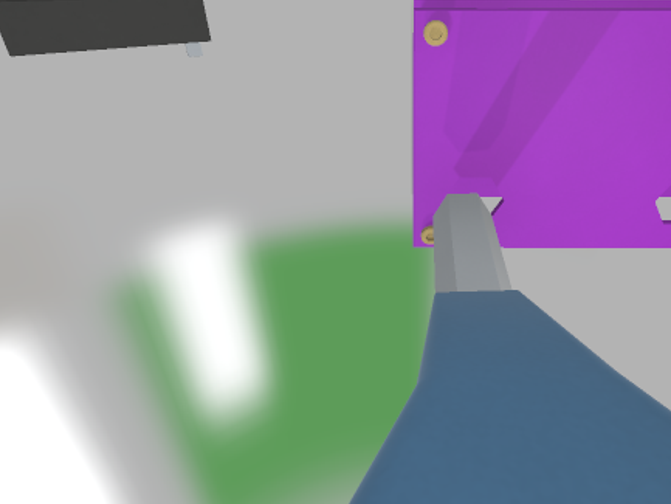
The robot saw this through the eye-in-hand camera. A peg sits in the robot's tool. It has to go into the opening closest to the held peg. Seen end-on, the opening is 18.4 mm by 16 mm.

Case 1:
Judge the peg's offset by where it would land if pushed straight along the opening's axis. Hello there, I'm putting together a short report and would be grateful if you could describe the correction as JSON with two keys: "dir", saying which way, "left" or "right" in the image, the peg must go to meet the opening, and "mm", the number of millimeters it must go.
{"dir": "right", "mm": 4}
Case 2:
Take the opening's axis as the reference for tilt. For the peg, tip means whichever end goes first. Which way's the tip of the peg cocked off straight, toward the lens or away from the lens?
Away
